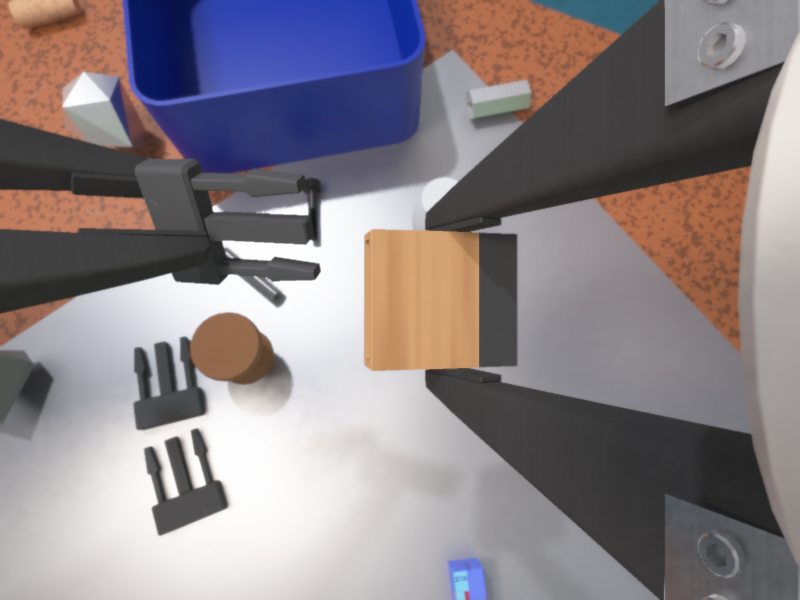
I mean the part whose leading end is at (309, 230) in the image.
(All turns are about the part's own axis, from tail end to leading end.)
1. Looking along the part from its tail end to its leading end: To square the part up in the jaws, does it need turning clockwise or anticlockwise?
clockwise

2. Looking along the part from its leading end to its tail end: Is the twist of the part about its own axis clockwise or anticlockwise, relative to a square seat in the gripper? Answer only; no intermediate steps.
clockwise

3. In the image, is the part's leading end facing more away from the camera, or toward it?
toward

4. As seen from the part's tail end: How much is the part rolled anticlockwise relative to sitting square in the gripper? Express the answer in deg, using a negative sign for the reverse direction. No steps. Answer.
+30
